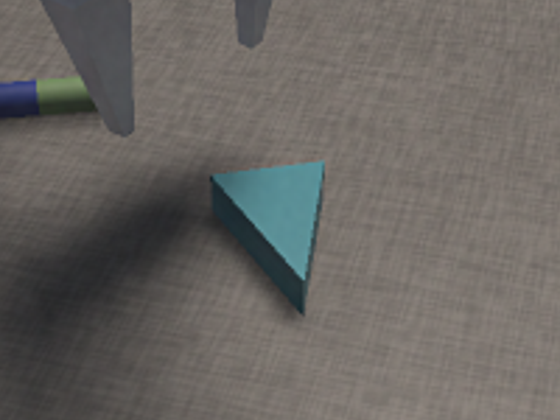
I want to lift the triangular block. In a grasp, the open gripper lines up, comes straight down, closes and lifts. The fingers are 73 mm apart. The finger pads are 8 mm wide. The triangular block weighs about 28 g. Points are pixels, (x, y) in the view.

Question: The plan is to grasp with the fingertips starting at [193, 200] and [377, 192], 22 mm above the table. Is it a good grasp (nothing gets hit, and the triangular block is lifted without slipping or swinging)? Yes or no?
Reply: No
